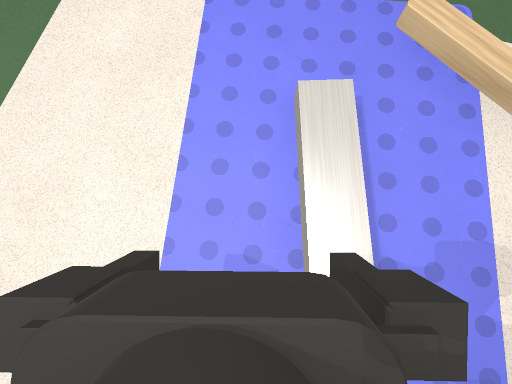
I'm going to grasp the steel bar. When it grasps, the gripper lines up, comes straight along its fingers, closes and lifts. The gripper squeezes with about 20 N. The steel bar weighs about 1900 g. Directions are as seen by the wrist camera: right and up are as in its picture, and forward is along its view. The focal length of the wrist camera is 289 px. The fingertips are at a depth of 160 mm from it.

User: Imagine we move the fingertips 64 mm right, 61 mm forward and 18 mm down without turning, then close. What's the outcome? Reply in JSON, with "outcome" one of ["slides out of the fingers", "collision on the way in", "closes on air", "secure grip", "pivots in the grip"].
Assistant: {"outcome": "pivots in the grip"}
